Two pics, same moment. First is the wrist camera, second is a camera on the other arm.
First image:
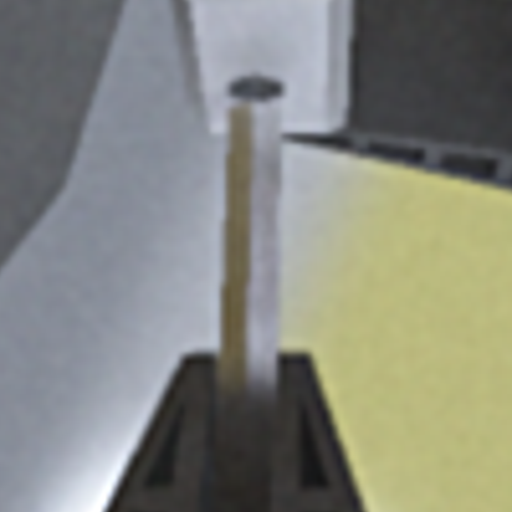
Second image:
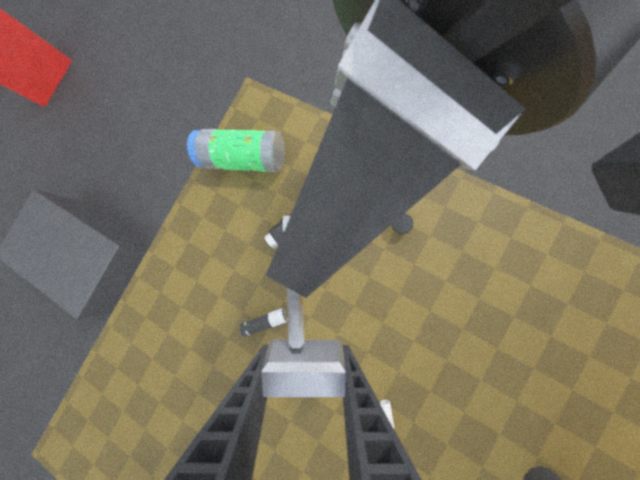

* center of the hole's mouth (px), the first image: [255, 89]
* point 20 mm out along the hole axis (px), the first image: [251, 271]
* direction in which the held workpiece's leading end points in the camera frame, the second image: [-0.01, 0.95, 0.31]
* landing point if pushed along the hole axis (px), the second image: [296, 348]
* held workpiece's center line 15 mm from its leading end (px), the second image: [295, 314]
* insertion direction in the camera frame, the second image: [-0.01, 0.95, 0.31]
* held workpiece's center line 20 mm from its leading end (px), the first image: [250, 297]
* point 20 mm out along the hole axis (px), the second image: [295, 309]

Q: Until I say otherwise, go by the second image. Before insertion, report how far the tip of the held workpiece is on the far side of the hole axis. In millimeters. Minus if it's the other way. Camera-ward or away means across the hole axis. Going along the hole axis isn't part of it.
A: 0.0
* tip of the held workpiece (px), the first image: [255, 111]
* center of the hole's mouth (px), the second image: [296, 348]
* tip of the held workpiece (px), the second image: [296, 344]
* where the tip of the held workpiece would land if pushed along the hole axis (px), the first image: [255, 89]
